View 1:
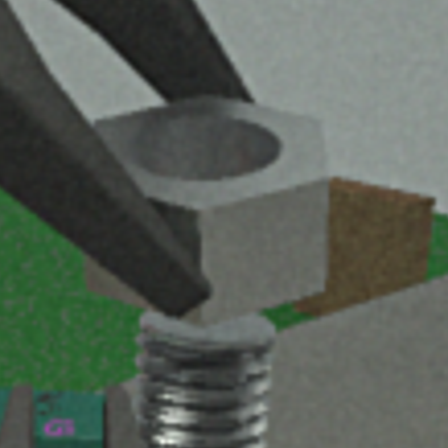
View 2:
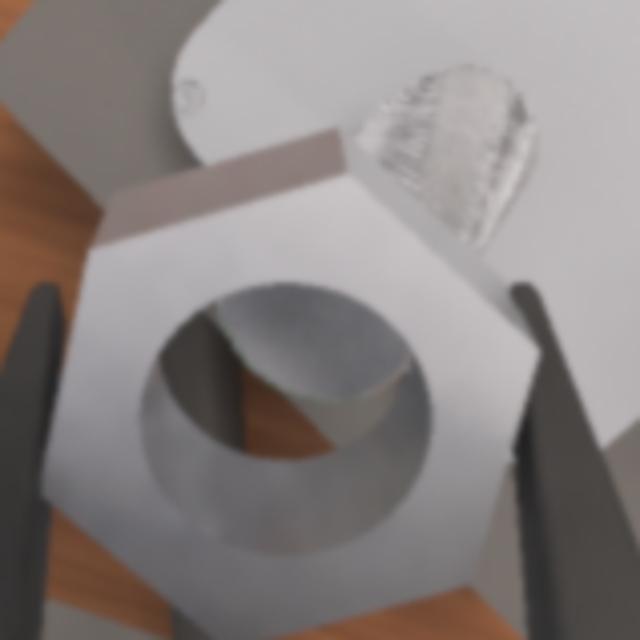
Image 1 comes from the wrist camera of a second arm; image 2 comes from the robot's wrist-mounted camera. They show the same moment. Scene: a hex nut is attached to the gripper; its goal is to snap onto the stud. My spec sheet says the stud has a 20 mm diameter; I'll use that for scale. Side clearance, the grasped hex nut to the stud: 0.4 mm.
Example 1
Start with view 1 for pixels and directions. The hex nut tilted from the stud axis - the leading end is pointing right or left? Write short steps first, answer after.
Leading end at (207, 257)
10 mm back along its center line: (206, 193)
If it were straight, that would be at (213, 187)
The difference has a component of 6.4 px left
At about 7.31 px/mm, that's 6.4 / 7.31 = 0.9 mm
Its back end leans asin(0.9 / 10) = 5° that way, so its leading end points right
Answer: Right
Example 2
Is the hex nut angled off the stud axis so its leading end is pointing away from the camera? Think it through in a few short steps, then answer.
If it were straight, the hex nut would be seen about 76° from end-on
It's seen about 61° from end-on
Its back end leans 76 - 61 = 15° toward the camera, so its leading end points away from the camera
Answer: Yes
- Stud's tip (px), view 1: (208, 320)
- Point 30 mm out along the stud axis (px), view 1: (224, 108)
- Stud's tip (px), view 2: (319, 300)
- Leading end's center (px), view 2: (284, 342)
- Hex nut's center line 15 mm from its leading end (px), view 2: (286, 411)
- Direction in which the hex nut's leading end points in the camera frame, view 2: [-0.01, -0.26, 0.97]
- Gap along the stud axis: 8.8 mm
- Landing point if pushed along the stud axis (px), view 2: (313, 310)
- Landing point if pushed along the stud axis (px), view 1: (202, 318)
